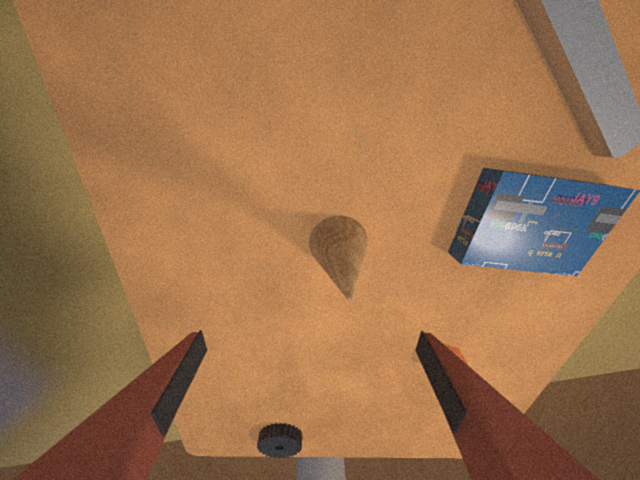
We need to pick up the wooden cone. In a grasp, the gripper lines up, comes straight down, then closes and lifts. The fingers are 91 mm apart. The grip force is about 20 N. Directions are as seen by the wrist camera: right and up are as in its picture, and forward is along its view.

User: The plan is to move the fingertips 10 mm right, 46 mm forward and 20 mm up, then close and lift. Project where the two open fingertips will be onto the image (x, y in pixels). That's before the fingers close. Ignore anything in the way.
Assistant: [257, 275] and [401, 276]

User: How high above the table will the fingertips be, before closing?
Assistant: 37 mm

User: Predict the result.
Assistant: It's held firmly, and lifts cleanly.
